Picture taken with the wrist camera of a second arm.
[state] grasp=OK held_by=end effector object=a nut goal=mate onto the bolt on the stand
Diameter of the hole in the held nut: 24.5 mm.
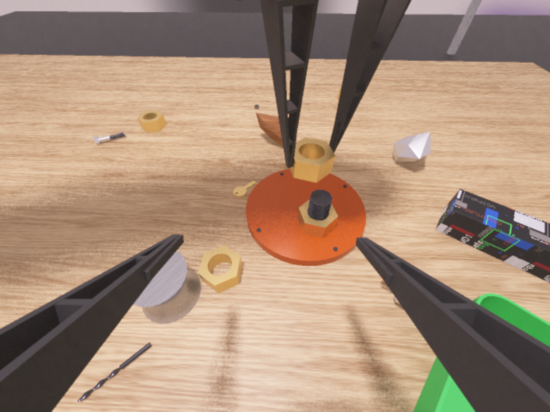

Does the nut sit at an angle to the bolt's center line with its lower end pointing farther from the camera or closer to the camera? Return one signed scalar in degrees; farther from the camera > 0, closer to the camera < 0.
-0.4
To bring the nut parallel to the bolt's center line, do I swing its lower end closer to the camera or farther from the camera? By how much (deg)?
0.4 degrees farther
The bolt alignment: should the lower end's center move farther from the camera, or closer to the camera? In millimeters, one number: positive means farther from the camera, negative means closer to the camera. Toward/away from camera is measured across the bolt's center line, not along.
-11.8
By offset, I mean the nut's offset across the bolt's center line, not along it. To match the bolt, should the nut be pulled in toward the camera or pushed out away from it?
Pulled in
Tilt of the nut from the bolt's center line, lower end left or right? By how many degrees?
1.3 degrees left
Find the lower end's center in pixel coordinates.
(309, 167)
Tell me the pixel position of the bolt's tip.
(321, 196)
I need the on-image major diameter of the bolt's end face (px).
21
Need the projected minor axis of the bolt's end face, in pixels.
15
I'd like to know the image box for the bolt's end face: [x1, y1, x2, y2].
[310, 189, 331, 204]
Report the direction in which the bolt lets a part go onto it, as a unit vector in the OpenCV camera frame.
[0.00, 0.64, 0.76]
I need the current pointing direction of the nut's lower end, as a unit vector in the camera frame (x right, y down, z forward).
[-0.02, 0.65, 0.76]
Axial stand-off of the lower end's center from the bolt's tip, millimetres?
26.7 mm
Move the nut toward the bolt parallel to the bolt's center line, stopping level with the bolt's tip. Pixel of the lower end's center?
(306, 186)
